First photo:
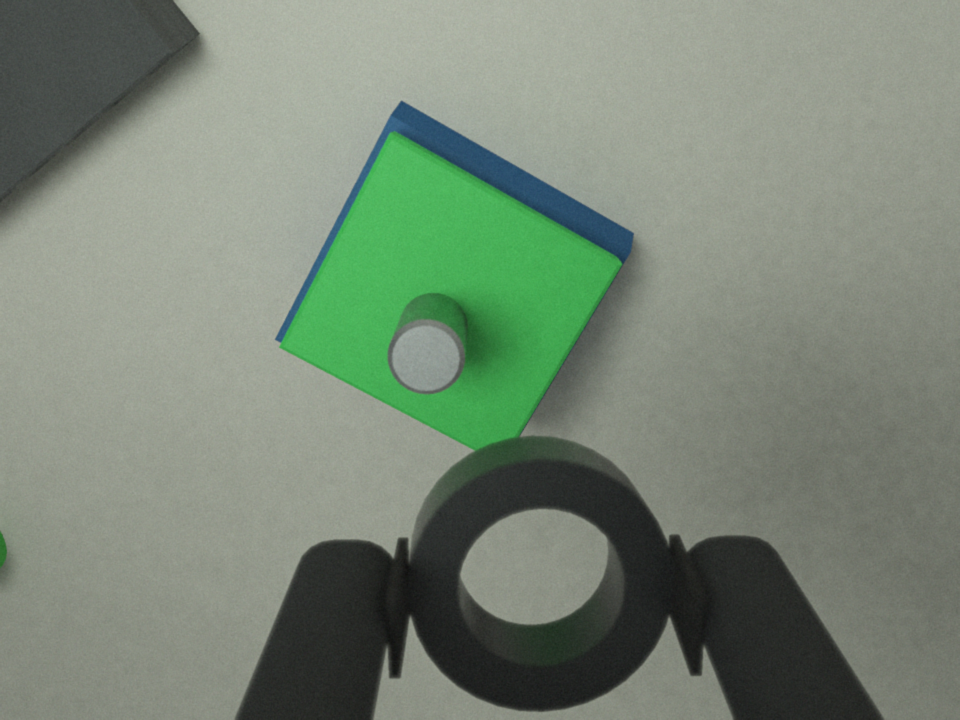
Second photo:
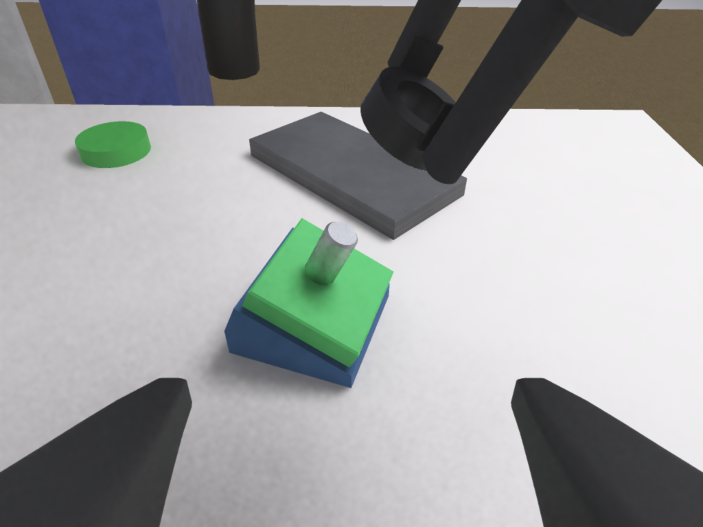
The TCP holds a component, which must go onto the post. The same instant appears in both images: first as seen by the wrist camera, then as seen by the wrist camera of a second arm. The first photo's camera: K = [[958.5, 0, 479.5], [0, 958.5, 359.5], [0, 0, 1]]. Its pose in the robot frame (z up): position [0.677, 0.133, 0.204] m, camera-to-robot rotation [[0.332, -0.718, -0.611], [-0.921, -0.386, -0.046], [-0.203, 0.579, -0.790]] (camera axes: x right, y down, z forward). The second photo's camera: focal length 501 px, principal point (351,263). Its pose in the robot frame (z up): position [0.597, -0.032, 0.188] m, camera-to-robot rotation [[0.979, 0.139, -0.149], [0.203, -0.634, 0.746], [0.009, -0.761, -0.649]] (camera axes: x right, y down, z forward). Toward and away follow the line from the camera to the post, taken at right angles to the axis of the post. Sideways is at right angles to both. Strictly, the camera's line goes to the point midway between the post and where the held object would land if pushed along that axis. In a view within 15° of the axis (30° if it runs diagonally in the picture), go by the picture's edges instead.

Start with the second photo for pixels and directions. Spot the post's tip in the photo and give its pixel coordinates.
(342,233)
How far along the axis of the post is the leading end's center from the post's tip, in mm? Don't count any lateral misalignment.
66 mm
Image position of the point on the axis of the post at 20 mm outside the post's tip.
(361,200)
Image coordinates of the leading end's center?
(405,132)
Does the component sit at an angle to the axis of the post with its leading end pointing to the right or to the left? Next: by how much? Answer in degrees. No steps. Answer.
6° left
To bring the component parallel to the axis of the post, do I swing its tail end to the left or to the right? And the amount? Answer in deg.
6° left
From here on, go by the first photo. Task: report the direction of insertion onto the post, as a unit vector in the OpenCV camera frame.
[0.01, -0.26, 0.96]
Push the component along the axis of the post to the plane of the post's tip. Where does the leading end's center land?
(517,400)
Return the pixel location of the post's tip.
(425,358)
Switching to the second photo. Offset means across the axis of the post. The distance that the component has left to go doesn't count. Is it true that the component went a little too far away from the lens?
No
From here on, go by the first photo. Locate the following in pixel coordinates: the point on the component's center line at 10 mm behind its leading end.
(540,584)
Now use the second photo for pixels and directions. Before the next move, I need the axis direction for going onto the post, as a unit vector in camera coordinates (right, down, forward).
[-0.39, 0.61, 0.69]
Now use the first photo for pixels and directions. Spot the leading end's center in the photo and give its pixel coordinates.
(532,553)
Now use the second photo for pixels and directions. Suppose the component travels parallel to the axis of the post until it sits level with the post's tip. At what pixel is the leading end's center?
(328,263)
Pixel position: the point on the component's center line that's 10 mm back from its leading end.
(423,107)
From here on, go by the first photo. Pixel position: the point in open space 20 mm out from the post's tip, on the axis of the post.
(418,388)
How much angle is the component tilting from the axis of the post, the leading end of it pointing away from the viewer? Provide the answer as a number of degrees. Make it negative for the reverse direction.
5
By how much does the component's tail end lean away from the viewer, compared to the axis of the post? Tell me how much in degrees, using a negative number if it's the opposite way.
-5
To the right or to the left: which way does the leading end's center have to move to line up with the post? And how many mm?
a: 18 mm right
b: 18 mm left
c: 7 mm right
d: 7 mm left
b
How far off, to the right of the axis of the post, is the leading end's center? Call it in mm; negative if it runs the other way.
18
